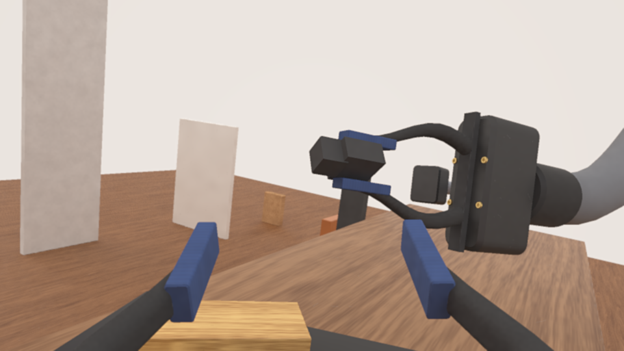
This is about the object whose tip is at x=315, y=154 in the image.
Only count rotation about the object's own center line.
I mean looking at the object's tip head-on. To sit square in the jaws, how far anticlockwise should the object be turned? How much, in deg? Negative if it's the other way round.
-32
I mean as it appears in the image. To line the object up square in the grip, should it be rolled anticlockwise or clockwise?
Clockwise
